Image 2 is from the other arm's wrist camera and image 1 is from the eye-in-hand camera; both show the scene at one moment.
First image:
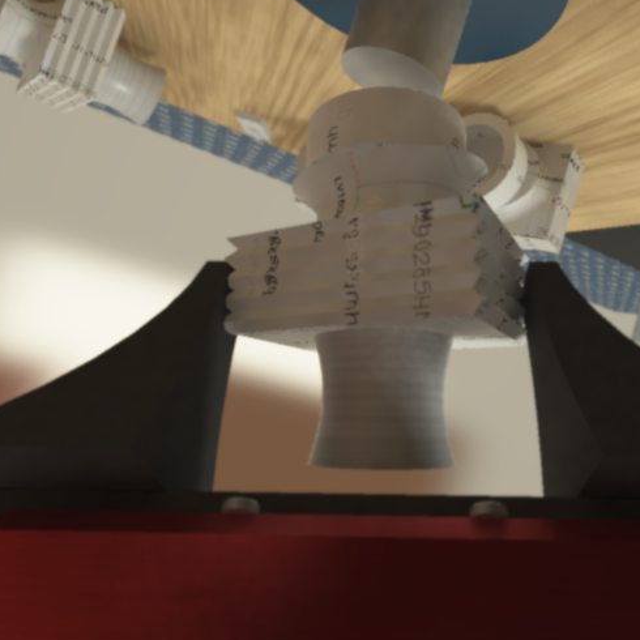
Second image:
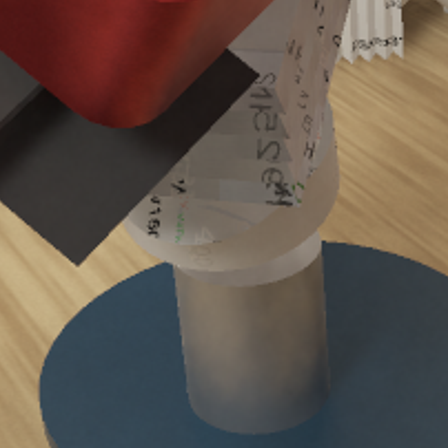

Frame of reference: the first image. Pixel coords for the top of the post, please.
[391, 78]

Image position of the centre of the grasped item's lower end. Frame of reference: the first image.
[386, 134]

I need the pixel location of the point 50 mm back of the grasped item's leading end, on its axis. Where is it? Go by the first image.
[383, 340]

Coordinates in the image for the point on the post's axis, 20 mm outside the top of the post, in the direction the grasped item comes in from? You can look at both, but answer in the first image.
[367, 155]

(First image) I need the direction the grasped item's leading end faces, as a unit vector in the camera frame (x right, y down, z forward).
[0.01, -0.97, 0.25]

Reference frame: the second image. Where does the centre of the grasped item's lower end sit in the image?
[227, 184]

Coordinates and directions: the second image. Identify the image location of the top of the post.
[246, 245]

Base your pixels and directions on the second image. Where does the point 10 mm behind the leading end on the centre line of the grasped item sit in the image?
[219, 143]

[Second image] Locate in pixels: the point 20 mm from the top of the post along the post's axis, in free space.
[237, 143]

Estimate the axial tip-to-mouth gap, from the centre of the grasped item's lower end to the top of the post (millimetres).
13.6 mm

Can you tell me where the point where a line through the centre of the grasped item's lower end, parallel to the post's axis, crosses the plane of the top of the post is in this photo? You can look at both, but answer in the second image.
[233, 252]

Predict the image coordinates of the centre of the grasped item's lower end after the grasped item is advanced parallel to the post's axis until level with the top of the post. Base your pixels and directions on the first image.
[403, 82]

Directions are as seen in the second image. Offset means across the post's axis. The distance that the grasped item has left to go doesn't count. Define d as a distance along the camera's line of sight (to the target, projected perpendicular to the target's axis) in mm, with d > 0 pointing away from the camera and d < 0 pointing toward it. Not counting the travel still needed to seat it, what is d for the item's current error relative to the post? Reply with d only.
-2.0

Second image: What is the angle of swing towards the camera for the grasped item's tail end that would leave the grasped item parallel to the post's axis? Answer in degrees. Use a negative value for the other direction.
-19

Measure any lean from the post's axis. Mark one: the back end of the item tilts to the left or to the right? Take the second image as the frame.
left

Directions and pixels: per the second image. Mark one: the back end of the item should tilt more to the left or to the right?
right
